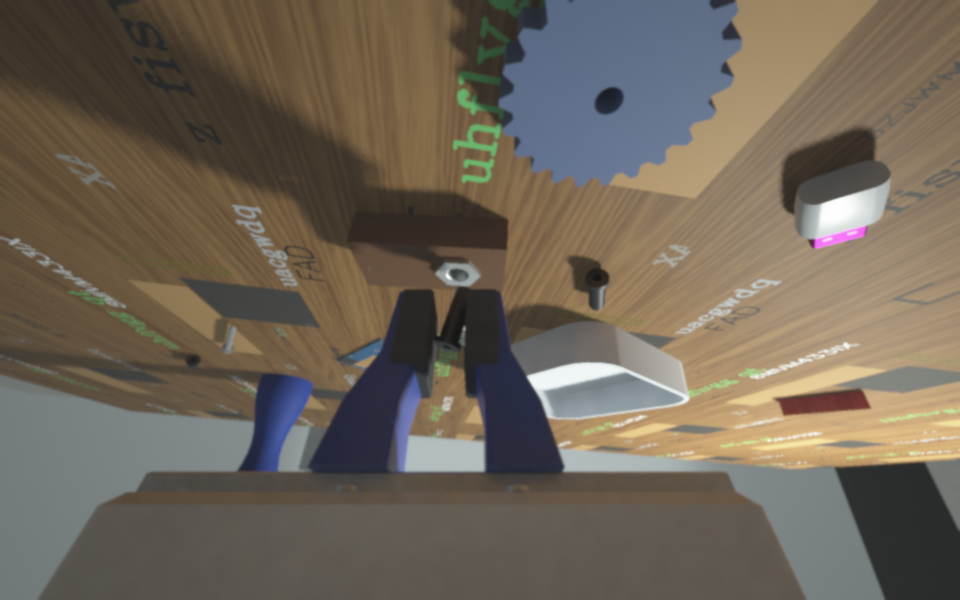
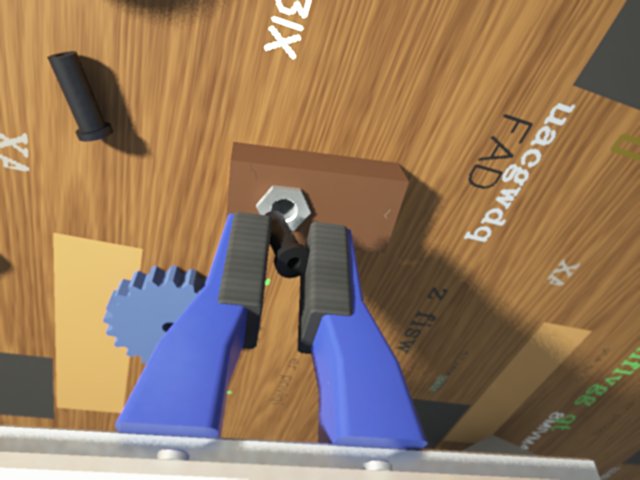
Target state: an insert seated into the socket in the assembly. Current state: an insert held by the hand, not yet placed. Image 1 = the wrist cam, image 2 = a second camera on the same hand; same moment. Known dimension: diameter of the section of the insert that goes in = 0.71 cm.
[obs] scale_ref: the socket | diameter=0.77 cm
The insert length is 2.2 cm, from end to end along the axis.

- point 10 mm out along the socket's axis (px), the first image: (455, 298)
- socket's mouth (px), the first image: (457, 275)
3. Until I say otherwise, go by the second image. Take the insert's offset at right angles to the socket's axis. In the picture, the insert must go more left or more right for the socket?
More right
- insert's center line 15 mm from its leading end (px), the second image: (286, 248)
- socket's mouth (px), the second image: (283, 210)
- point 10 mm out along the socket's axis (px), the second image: (285, 228)
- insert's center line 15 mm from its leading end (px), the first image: (452, 328)
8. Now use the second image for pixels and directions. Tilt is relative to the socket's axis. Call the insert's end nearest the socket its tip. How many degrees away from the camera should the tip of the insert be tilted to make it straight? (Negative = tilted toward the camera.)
-2°
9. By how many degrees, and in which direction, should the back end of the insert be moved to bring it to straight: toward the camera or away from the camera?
2°, away from the camera
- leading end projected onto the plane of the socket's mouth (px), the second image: (272, 209)
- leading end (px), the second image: (272, 221)
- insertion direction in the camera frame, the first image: [0.06, -0.88, 0.48]
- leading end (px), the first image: (465, 291)
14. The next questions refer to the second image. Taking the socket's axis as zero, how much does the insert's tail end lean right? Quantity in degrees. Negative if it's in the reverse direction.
+14
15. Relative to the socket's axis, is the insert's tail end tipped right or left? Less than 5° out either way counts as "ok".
right
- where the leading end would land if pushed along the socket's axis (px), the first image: (467, 275)
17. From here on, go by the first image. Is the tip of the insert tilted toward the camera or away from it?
toward
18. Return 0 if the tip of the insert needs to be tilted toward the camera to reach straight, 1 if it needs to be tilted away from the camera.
1
